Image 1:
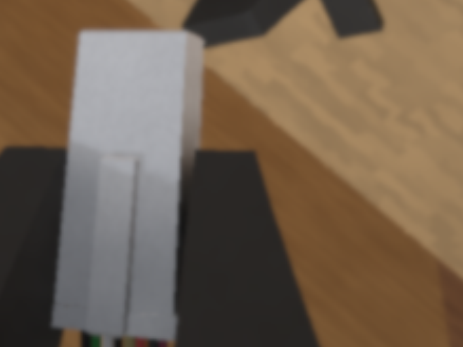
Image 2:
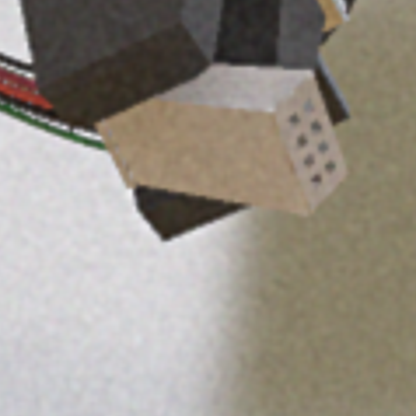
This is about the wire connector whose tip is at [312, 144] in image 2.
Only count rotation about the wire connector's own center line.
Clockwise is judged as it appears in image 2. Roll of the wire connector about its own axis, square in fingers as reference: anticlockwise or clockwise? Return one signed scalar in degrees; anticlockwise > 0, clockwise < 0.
-13
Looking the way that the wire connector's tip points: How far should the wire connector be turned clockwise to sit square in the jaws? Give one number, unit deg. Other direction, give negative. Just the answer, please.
13
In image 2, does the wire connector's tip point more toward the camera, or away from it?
toward
